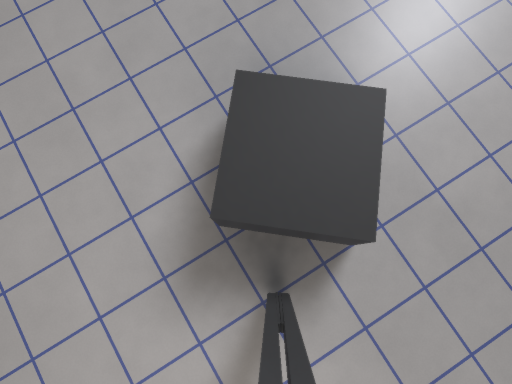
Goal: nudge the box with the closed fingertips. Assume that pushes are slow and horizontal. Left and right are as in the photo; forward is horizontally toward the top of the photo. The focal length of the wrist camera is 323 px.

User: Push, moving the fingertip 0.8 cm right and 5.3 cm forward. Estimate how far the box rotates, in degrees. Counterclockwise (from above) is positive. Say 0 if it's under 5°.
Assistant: 0
